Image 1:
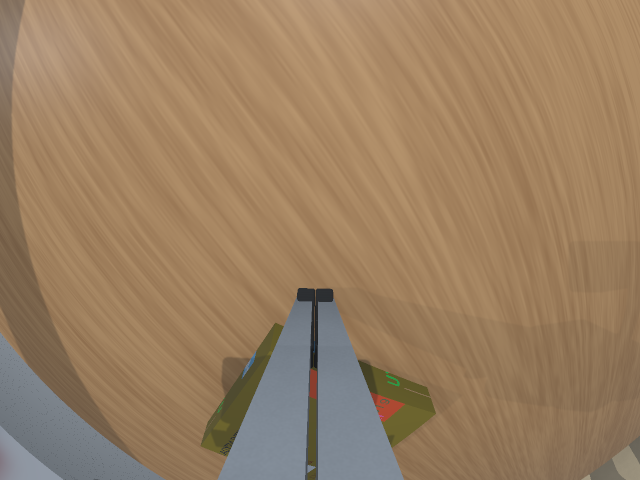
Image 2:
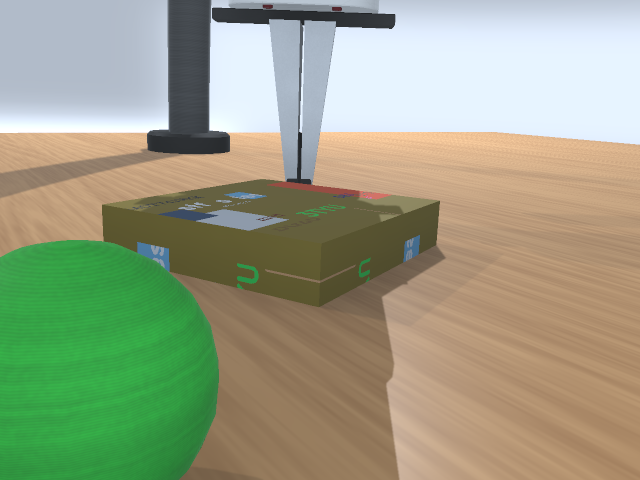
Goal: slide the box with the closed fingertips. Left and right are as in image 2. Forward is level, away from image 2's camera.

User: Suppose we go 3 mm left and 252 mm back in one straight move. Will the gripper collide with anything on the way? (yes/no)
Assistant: yes
